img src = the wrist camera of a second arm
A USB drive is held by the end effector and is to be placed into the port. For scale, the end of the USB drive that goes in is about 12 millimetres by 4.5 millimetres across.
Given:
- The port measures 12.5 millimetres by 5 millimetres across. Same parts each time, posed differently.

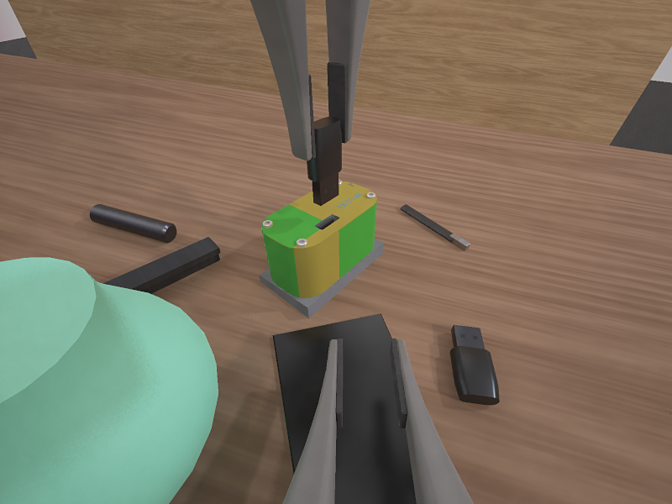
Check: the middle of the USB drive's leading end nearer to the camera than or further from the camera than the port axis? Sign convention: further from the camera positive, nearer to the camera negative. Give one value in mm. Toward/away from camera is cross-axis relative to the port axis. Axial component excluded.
0.0

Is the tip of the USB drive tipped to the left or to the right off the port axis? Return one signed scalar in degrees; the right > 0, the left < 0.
0.0
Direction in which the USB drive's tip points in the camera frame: [0.02, 0.77, 0.64]

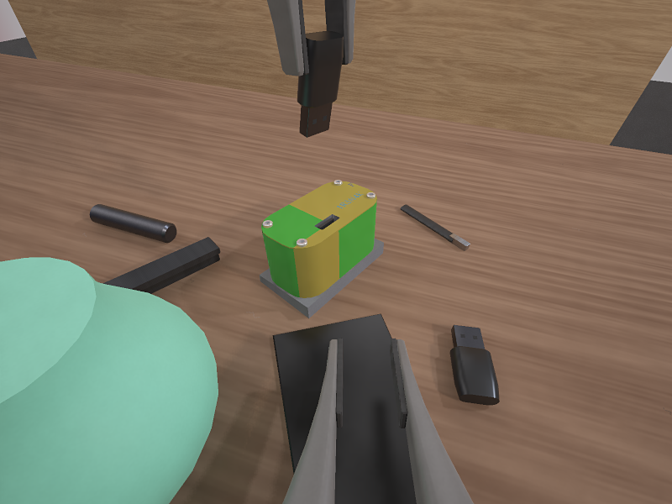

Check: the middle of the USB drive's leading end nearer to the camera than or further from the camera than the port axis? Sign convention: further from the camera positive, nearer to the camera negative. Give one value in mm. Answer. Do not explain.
4.0

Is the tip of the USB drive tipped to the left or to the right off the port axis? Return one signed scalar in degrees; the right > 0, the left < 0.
-8.8
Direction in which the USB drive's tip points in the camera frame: [-0.14, 0.67, 0.73]

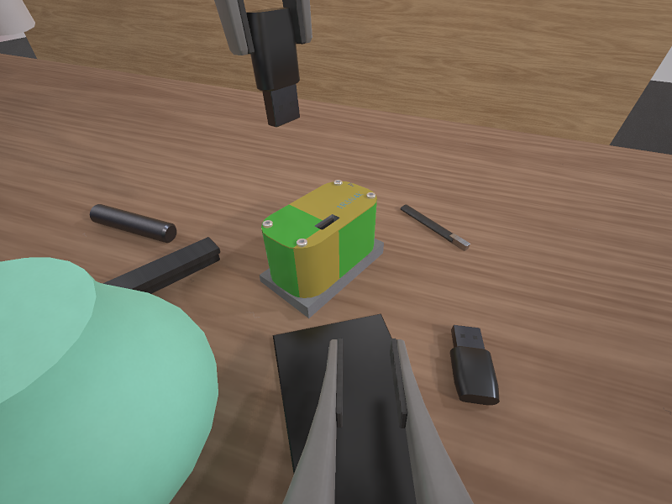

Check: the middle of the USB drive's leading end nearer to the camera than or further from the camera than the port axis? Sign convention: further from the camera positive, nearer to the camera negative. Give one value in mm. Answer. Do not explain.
-2.2

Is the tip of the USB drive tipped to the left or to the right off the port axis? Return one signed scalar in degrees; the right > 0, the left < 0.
1.8
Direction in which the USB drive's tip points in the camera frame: [0.05, 0.77, 0.64]

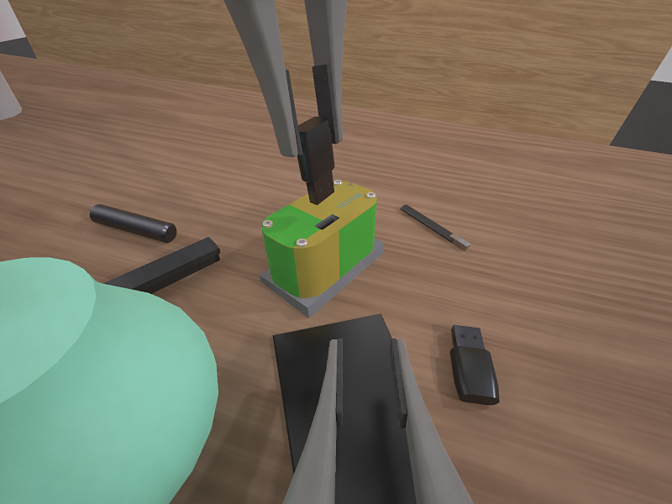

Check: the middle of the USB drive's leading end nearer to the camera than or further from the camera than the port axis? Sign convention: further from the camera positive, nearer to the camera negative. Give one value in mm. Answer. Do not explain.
1.6

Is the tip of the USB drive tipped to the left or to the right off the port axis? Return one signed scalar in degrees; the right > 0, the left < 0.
5.0
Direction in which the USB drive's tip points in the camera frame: [0.10, 0.73, 0.68]

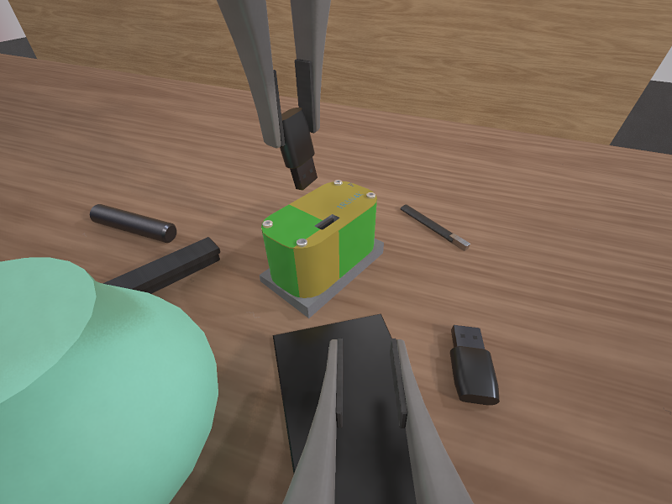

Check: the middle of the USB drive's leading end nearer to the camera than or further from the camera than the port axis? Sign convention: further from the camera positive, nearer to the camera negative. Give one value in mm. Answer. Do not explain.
17.1

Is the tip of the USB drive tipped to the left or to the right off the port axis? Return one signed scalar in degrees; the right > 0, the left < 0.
9.4
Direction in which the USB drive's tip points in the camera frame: [0.18, 0.75, 0.64]

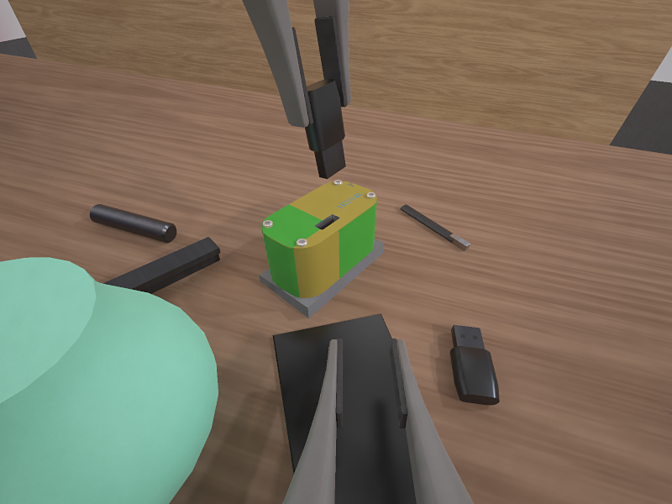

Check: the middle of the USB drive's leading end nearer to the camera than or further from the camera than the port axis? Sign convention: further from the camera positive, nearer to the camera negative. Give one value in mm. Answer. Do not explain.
-1.6

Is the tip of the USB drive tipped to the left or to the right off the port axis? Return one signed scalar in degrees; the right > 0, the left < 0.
7.9
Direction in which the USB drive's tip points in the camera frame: [0.16, 0.77, 0.62]

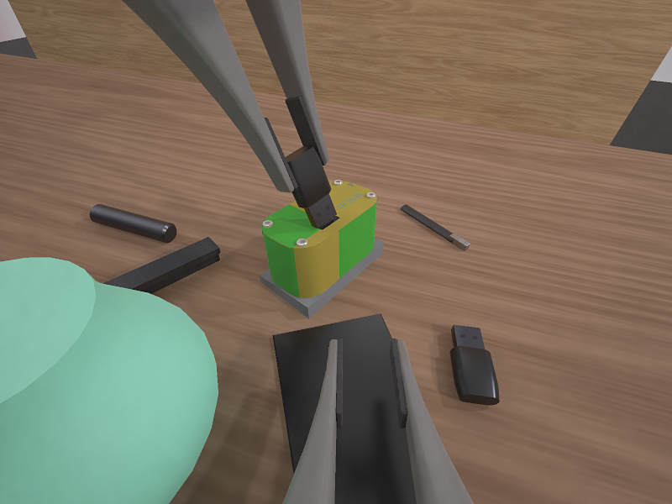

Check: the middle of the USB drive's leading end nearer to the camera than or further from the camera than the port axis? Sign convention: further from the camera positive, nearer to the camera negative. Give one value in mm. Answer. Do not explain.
-1.4

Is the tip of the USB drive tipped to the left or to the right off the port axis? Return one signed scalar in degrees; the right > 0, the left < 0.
17.3
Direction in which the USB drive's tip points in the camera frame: [0.32, 0.75, 0.58]

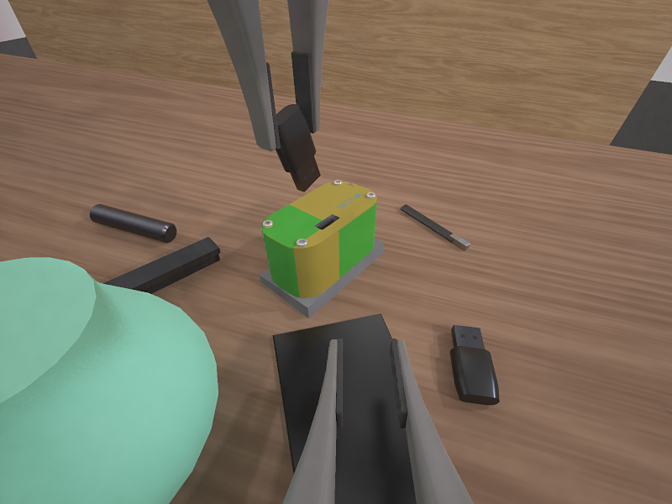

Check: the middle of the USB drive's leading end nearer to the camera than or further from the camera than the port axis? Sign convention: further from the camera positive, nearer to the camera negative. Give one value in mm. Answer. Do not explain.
7.7

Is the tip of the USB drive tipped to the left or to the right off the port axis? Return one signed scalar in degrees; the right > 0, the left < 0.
13.1
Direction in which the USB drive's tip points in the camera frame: [0.23, 0.60, 0.76]
